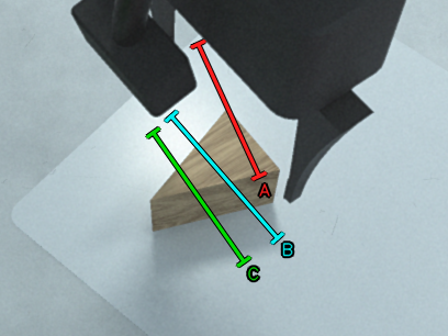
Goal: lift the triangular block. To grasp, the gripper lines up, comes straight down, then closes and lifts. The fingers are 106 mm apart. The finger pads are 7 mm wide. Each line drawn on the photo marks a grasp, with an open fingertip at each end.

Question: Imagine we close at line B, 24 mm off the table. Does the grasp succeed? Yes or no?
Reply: Yes
